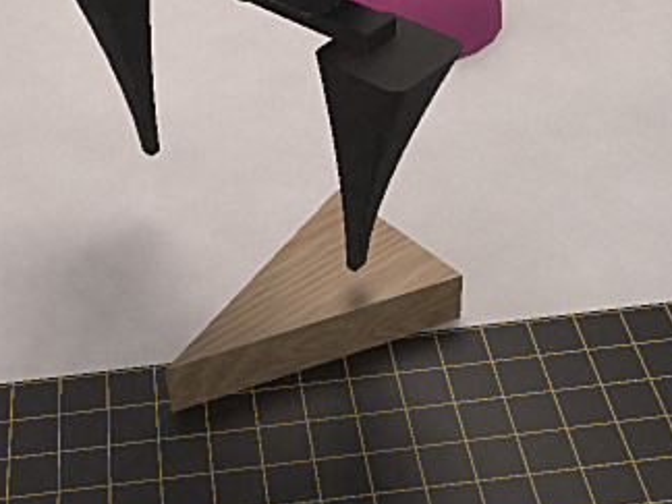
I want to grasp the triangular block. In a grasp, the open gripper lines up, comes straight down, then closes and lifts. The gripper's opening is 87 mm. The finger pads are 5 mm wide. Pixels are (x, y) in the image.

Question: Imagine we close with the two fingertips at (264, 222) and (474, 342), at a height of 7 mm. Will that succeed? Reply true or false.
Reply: true
